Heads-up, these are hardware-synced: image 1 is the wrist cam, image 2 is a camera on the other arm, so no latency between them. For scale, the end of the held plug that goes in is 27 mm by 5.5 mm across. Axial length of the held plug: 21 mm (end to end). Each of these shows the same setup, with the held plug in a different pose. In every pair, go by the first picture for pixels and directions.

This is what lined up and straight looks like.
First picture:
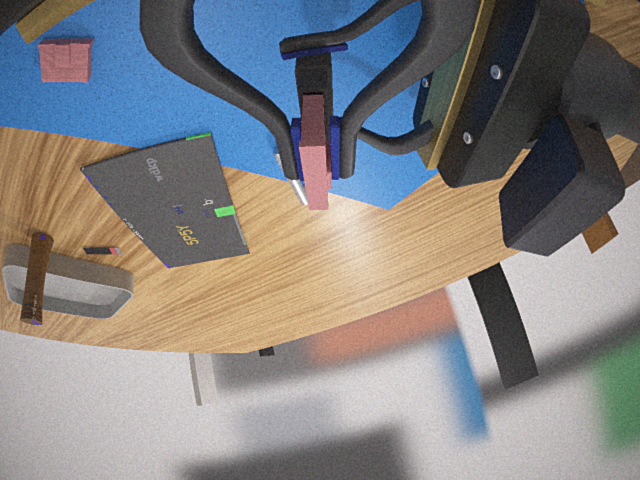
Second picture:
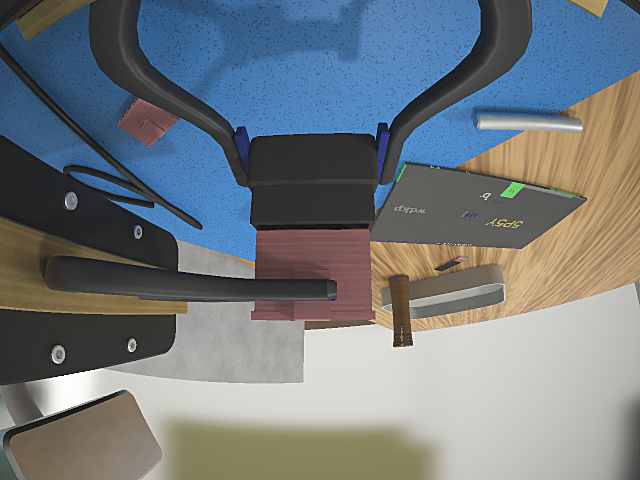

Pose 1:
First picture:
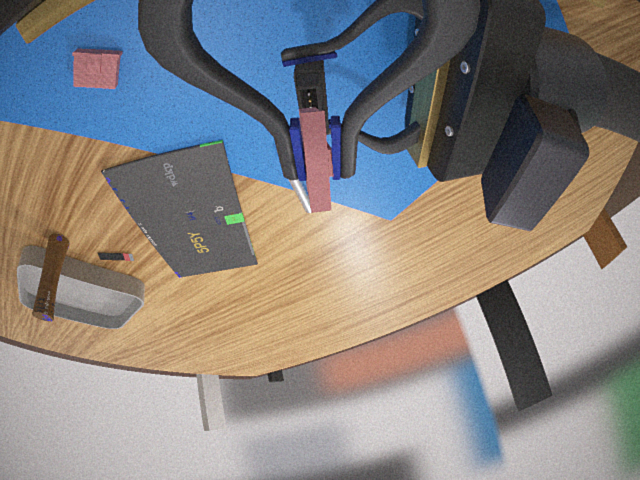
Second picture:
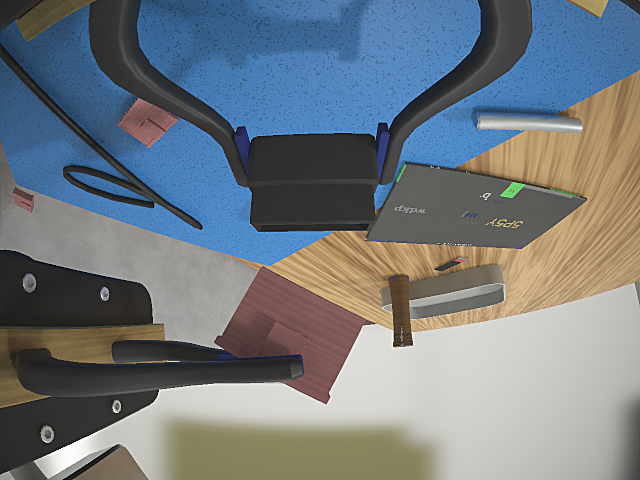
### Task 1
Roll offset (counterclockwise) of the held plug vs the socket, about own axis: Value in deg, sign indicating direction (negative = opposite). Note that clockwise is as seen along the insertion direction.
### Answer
-2
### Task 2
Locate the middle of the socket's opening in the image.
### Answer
(311, 119)
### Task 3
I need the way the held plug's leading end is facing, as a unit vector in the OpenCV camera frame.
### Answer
[-0.11, -0.51, 0.85]

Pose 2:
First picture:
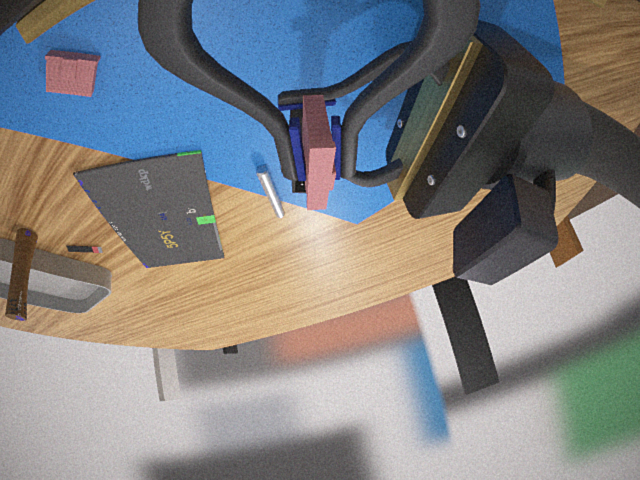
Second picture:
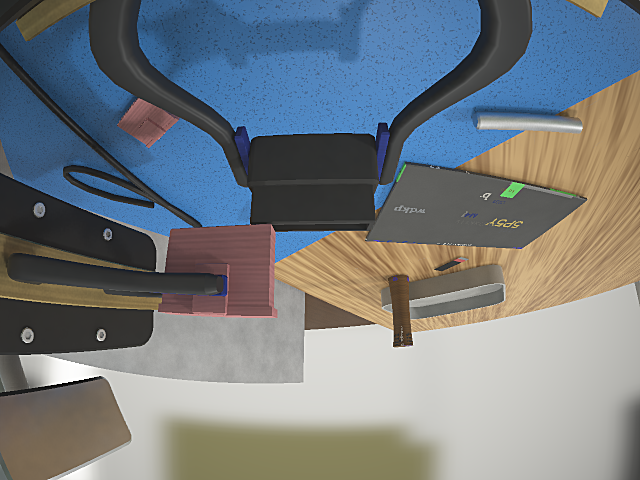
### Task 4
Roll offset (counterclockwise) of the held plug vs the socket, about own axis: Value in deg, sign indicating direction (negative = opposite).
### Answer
1
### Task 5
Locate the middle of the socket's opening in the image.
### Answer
(302, 171)
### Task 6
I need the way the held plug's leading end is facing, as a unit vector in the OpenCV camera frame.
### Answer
[-0.12, -0.91, 0.40]
